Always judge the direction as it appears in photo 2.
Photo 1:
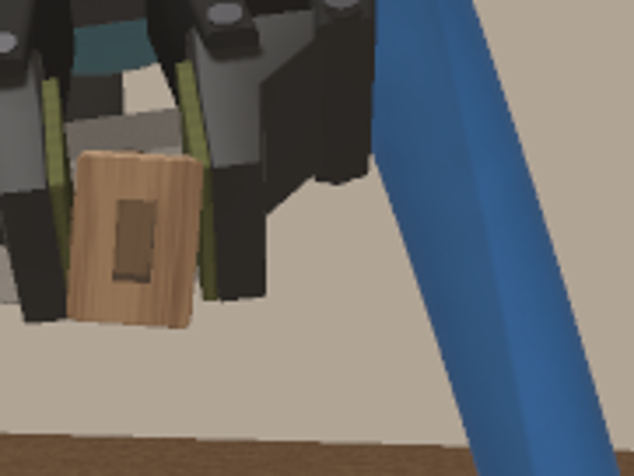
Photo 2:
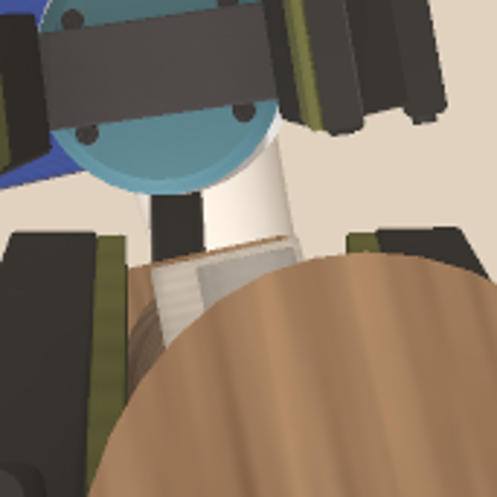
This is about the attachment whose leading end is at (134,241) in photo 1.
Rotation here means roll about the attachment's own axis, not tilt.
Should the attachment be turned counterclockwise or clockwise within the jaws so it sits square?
clockwise
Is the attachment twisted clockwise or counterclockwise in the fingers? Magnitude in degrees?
counterclockwise, 11°
